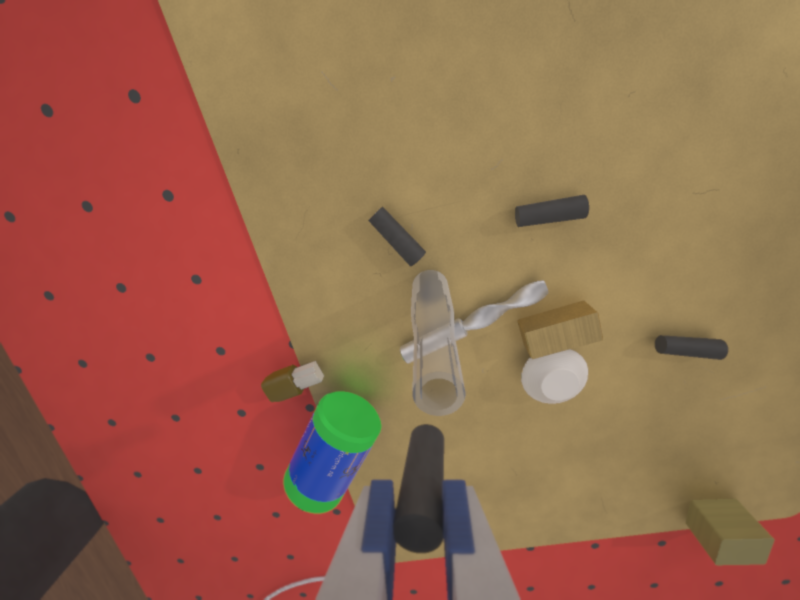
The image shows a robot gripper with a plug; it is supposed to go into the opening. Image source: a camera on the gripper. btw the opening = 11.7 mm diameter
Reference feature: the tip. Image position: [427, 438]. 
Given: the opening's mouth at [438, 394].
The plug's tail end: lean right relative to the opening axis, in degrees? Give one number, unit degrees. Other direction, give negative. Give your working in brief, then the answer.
Tip at [427, 438]
30 mm back along its center line: [418, 522]
If it were straight, that would be at [429, 528]
The difference has a component of 10.9 px left
At about 4.21 px/mm, that's 10.9 / 4.21 = 2.6 mm
Its tail end leans asin(2.6 / 30) = 5° that way, so its tip points right
=> -5

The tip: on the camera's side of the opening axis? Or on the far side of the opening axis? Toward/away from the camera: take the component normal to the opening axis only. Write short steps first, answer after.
Tip at [427, 438], opening at [438, 394]
Gap along the axis ≈ 5.4 mm
Pushed straight in, it lands at [427, 426]
Its miss has a component of 32.1 px away from the camera
Scale that way ≈ 2.57 px/mm
Offset = 32.1 / 2.57 = 12.5 mm
=> far side

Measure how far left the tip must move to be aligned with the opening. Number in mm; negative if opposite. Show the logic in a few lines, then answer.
Tip at [427, 438], opening at [438, 394]
Gap along the axis ≈ 5.4 mm
Pushed straight in, it lands at [427, 426]
Its miss has a component of 13.5 px left
Scale that way ≈ 3.12 px/mm
Offset = 13.5 / 3.12 = 4.3 mm
=> -4.3

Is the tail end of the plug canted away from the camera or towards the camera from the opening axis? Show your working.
If it were straight, the plug would be seen about 42° from end-on
It's seen about 39° from end-on
Its tail end leans 42 - 39 = 3° towards the camera, so its tip points away from the camera
=> towards
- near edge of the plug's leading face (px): [426, 424]
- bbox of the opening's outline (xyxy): [420, 378, 457, 409]
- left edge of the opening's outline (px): [420, 394]
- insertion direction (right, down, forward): [0.05, -0.36, 0.93]
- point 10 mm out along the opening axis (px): [440, 414]
